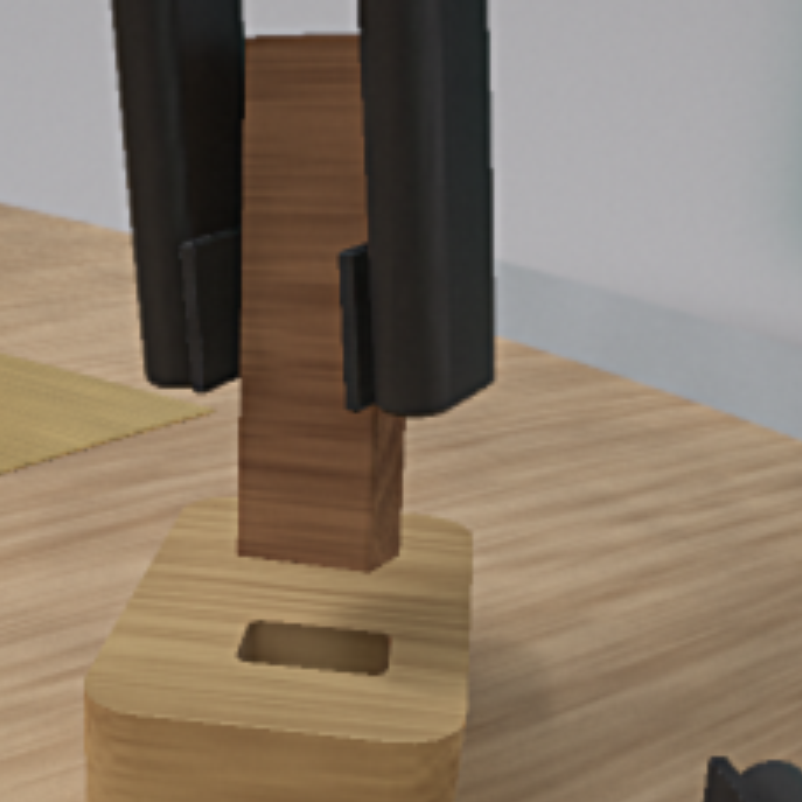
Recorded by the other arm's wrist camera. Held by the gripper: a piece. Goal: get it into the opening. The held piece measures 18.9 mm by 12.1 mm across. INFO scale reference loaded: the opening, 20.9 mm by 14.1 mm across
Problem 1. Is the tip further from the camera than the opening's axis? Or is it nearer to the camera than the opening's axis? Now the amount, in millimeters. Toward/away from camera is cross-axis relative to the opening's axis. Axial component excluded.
6 mm nearer
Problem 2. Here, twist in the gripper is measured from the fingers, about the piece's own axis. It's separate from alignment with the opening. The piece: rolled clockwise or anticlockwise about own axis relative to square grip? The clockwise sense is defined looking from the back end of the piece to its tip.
Anticlockwise
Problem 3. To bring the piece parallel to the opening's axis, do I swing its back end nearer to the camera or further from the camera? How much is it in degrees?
9 degrees nearer
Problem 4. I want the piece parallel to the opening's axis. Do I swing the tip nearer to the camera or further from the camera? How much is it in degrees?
9 degrees further
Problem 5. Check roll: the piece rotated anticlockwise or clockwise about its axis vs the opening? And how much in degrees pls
16 degrees clockwise
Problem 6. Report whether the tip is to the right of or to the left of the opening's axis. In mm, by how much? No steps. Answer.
0 mm
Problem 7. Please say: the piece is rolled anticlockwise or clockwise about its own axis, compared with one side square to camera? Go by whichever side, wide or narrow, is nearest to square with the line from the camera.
Clockwise
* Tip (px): (318, 554)
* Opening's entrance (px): (315, 646)
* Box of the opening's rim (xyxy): [233, 619, 393, 676]
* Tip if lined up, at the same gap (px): (322, 539)
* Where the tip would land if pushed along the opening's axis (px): (311, 664)
